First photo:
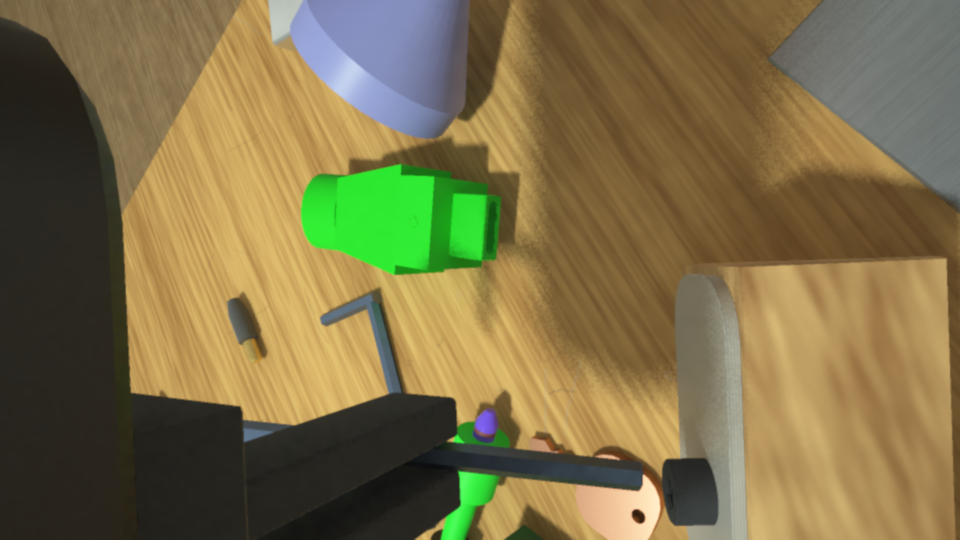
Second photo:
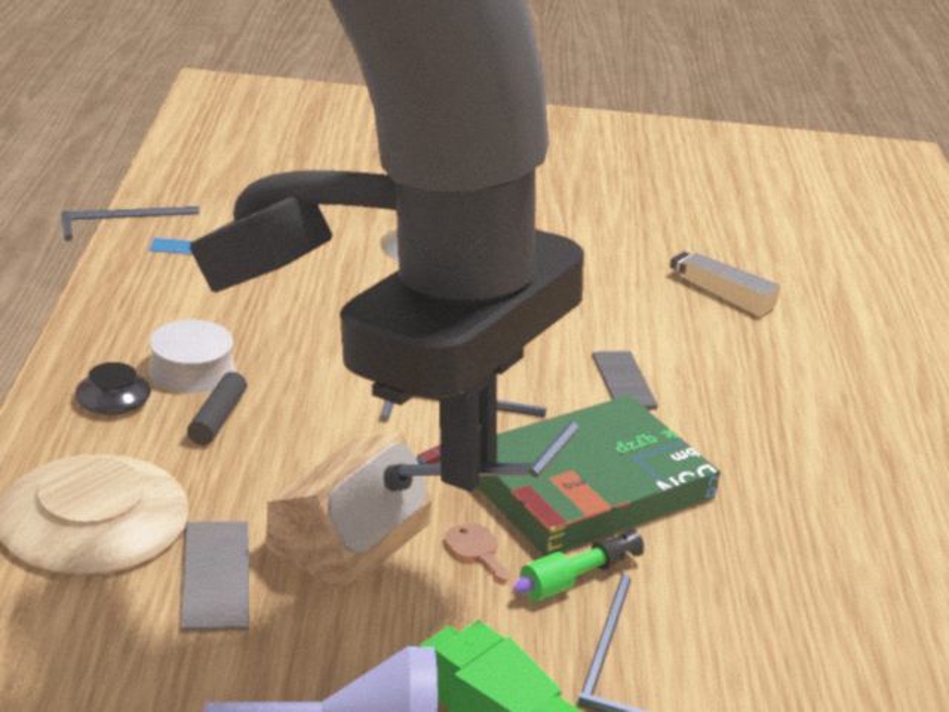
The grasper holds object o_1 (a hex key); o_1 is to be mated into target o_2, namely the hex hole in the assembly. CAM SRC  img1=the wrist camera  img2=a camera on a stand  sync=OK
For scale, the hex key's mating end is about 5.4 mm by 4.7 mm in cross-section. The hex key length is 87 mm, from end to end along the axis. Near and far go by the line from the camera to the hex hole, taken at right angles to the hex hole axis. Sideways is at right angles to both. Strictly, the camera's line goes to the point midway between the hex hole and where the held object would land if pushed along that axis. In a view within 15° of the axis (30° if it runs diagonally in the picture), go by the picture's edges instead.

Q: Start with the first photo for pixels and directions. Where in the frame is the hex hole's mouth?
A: [668, 491]
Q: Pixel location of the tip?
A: [641, 476]
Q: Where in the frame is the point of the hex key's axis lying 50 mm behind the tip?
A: [383, 448]
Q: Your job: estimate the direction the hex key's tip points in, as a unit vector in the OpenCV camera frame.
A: [0.99, 0.07, -0.11]
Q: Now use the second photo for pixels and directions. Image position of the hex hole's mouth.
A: [404, 476]
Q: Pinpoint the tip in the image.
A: [403, 470]
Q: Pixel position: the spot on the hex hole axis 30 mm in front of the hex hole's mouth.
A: [452, 469]
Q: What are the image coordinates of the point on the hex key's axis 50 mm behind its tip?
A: [479, 469]
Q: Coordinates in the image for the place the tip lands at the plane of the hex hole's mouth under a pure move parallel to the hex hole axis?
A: [393, 471]
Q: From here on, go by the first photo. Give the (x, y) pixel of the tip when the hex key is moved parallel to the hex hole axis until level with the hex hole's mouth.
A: [674, 476]
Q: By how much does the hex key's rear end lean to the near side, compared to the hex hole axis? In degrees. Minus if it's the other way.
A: -0.2
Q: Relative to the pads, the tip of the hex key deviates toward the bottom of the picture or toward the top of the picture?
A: down
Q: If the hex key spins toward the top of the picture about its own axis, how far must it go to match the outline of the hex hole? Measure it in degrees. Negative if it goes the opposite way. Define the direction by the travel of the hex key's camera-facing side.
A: -10.6
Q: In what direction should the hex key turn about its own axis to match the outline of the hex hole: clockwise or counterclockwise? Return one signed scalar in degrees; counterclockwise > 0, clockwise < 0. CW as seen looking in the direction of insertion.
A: -10.6
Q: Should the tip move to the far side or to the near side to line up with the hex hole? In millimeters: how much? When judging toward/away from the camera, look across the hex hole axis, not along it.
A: far side, 6.6 mm
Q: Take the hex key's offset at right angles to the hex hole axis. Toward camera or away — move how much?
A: 6.6 mm away from the camera.
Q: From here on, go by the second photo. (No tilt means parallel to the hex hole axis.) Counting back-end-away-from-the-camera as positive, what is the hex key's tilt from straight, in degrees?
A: -5.1 degrees
